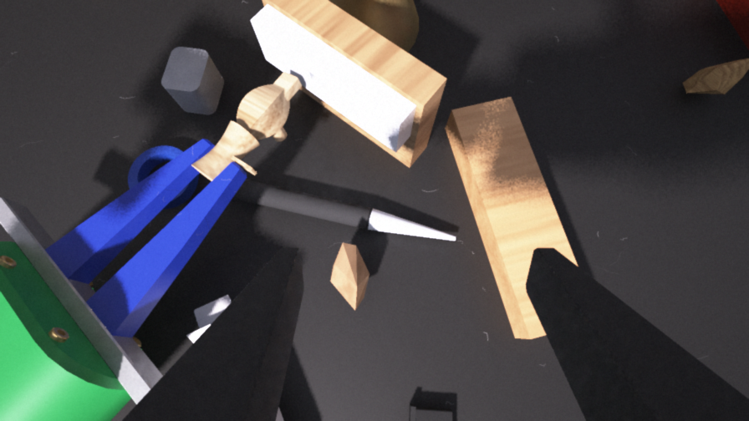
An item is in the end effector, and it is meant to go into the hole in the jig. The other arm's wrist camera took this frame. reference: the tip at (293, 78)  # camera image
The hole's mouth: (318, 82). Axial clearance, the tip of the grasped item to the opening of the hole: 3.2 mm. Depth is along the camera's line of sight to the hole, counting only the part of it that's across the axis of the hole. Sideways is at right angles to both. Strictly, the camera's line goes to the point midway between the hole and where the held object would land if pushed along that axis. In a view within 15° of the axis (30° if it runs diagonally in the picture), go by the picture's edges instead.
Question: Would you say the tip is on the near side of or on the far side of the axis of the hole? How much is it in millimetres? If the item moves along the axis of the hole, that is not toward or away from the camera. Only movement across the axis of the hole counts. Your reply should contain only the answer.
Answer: 9 mm to the far side
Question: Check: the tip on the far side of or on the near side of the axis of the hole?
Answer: Far side
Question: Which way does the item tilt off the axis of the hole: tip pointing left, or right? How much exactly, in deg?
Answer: 3° left
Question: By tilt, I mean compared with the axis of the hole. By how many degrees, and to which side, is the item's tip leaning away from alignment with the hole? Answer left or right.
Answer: 3 degrees, left
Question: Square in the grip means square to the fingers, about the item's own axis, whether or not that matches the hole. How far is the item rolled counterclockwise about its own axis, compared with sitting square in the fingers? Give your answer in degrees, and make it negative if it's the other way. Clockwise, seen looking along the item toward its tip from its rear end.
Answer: +5
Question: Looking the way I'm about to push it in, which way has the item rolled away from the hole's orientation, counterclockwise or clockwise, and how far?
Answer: Counterclockwise, 15°.
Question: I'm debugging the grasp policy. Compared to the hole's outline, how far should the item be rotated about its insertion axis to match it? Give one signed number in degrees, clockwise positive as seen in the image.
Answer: 15°
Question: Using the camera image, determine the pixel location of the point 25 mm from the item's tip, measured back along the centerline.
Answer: (252, 125)
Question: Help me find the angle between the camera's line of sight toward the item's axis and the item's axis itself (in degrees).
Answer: 70
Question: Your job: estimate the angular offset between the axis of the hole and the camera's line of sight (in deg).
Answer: 69
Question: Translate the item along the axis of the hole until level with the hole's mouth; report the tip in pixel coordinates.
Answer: (298, 73)
